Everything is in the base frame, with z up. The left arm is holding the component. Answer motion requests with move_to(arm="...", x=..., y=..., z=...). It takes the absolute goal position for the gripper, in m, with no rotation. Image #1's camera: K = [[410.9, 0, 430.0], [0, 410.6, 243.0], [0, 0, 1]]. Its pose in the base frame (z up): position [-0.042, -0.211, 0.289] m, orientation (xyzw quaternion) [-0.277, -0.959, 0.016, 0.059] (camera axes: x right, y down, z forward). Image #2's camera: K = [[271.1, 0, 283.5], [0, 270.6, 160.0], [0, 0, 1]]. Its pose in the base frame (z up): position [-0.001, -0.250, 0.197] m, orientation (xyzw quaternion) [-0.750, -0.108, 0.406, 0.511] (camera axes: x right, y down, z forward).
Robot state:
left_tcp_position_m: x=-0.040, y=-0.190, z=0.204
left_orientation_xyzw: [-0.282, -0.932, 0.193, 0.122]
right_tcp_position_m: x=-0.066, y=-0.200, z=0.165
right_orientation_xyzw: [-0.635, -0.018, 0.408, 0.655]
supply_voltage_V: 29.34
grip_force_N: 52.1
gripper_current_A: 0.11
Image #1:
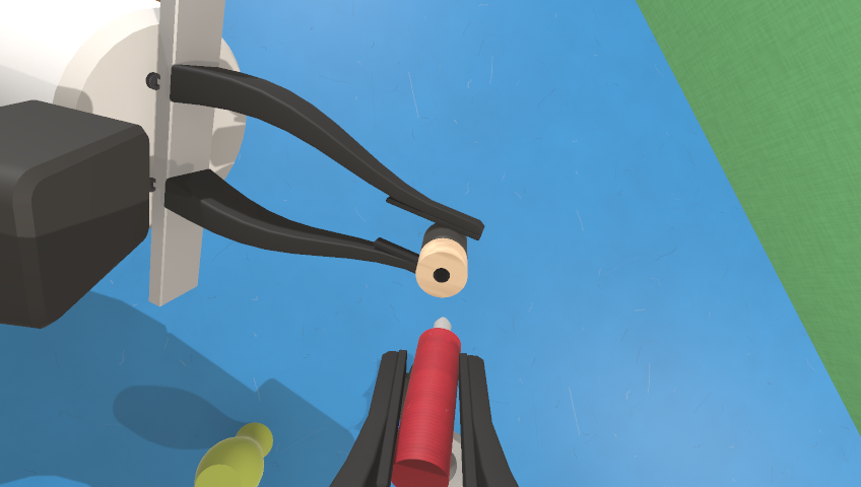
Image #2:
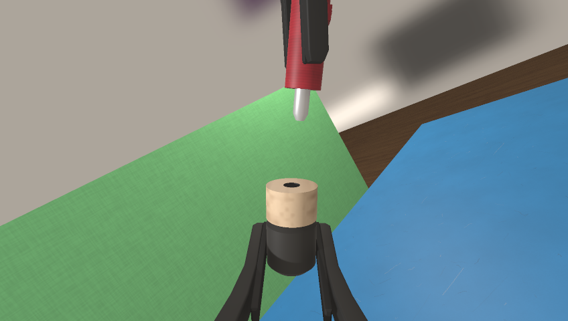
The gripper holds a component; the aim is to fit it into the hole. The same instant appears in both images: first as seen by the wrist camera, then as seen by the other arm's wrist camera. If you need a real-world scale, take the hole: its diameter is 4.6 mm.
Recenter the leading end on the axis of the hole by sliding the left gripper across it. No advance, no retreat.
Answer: move_to(arm="left", x=-0.040, y=-0.193, z=0.205)
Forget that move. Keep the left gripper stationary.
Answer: move_to(arm="left", x=-0.040, y=-0.190, z=0.204)
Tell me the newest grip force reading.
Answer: 52.1 N
